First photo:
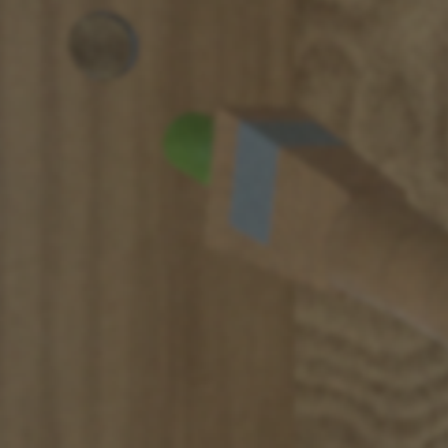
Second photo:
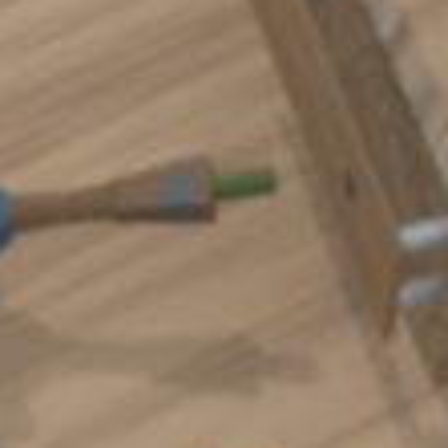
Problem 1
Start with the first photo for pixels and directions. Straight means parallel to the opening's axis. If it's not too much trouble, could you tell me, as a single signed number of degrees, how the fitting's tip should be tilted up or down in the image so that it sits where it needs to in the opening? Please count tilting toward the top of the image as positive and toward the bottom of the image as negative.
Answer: -15°
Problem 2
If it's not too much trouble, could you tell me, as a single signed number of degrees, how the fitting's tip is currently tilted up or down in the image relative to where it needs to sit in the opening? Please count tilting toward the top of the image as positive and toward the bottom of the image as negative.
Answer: +15°
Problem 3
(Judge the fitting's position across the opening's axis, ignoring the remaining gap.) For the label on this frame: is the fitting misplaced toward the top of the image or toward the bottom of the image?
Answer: Bottom
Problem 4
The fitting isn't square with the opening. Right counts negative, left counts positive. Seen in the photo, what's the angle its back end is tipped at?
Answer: -9°
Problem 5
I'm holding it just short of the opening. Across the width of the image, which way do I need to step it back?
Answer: To the left.
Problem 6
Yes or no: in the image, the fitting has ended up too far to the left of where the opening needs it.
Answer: No
